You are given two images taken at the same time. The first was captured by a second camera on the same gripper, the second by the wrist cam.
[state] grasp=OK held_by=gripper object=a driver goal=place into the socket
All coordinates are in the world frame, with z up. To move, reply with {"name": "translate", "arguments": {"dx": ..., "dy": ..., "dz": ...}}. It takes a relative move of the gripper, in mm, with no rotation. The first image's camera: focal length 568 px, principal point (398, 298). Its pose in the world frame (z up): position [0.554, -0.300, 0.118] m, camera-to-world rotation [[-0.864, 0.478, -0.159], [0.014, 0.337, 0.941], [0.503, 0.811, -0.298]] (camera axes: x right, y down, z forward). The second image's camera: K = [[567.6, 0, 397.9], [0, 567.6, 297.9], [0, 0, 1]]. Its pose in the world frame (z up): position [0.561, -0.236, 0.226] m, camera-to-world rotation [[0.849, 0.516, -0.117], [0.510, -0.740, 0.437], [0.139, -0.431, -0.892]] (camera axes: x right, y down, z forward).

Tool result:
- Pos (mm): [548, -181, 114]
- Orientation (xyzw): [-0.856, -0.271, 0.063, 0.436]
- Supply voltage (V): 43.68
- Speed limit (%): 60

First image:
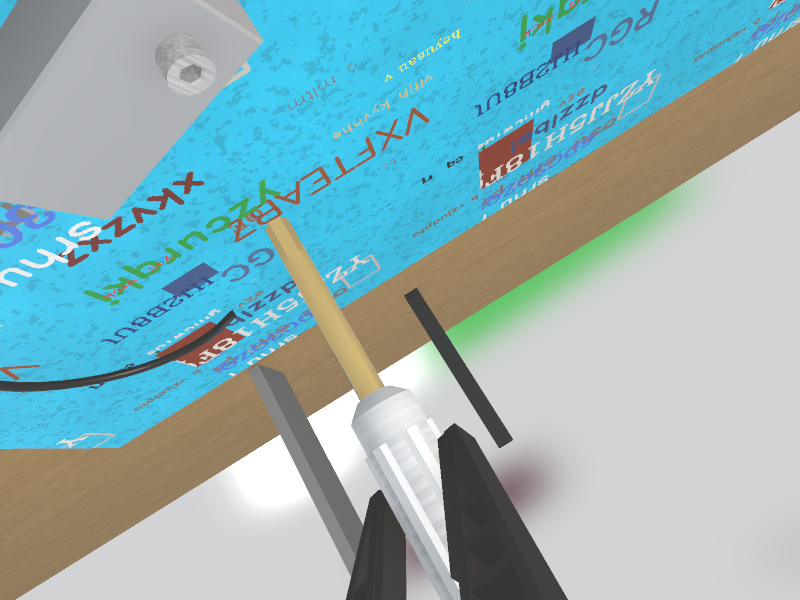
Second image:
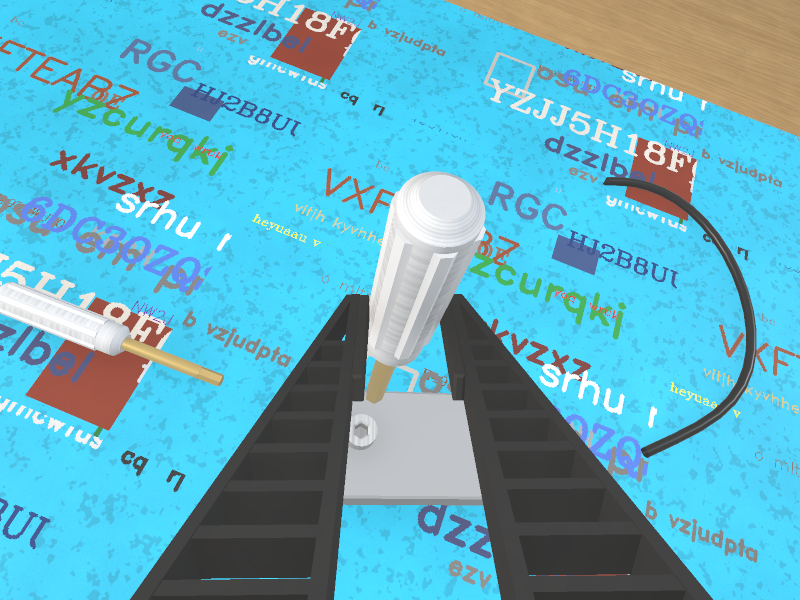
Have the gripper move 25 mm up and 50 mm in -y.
{"name": "translate", "arguments": {"dx": 0, "dy": -50, "dz": 25}}
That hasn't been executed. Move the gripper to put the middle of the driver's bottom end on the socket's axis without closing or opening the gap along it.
{"name": "translate", "arguments": {"dx": 0, "dy": 0, "dz": 0}}
